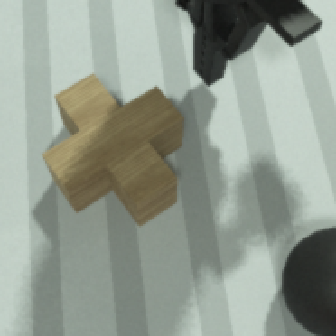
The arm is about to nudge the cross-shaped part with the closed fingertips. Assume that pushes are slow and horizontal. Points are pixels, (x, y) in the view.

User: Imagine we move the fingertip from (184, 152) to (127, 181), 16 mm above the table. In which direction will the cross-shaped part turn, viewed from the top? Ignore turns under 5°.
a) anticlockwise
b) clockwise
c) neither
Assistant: b
